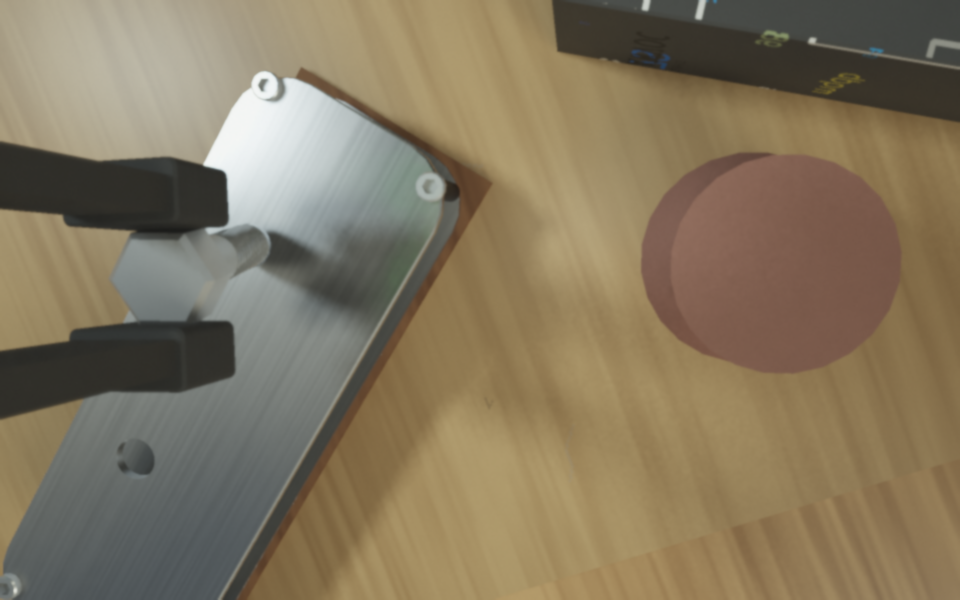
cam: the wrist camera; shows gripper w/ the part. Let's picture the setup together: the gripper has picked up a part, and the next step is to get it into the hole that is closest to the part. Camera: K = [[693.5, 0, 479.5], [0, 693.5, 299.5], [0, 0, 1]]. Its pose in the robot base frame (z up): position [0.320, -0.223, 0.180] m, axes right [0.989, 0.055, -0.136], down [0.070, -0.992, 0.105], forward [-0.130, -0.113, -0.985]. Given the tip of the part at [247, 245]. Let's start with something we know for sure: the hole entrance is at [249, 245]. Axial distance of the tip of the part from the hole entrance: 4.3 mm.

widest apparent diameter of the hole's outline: 45 px
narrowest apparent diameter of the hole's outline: 41 px
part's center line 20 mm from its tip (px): [211, 259]
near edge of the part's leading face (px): [269, 243]
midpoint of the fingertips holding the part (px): [180, 275]
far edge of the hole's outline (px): [228, 246]
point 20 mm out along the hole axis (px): [203, 248]
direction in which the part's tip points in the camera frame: [0.03, -0.22, 0.98]
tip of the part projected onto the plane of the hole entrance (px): [256, 244]
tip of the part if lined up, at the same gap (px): [240, 246]
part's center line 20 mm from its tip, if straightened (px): [200, 248]
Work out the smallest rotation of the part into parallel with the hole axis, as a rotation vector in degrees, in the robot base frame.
[-6, -7, 0]
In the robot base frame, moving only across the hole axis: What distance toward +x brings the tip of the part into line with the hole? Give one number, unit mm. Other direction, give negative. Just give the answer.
-1.7
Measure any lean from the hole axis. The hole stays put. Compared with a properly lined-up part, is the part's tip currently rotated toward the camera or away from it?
The tip is rotated 6° away from the camera.
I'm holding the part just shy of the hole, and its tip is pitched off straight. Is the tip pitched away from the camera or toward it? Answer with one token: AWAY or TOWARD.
AWAY
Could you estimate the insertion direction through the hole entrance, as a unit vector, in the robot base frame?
[0.00, 0.00, -1.00]
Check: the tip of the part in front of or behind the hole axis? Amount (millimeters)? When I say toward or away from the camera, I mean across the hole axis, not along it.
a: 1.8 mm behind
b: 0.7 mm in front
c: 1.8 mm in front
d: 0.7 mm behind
c
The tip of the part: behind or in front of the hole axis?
in front
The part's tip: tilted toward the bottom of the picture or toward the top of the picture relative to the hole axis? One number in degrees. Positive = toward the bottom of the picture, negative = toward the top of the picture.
-7
